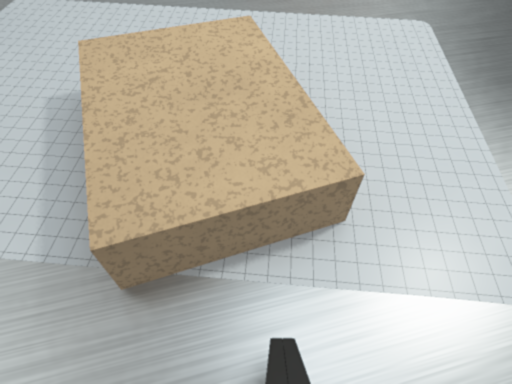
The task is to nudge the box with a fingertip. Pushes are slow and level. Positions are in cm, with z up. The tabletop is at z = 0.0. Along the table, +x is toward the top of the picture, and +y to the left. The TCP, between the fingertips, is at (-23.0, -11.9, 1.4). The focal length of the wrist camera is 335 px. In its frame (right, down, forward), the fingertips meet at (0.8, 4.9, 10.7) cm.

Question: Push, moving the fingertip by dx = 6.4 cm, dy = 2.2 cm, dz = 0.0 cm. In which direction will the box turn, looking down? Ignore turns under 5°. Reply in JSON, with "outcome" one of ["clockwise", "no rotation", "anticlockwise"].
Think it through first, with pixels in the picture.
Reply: The push goes from (281, 347) to (223, 189).
In the picture, it goes mostly up.
The center of mass is at (199, 122). Projected to the push's height, it's at (200, 126).
The push's line passes through the center of mass.
Pushing up, through the center of mass, slides it with almost no turn.
Answer: {"outcome": "no rotation"}

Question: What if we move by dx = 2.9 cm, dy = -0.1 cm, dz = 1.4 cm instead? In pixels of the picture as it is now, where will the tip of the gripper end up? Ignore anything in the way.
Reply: (283, 245)

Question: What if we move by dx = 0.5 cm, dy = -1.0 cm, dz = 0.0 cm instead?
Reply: (311, 330)
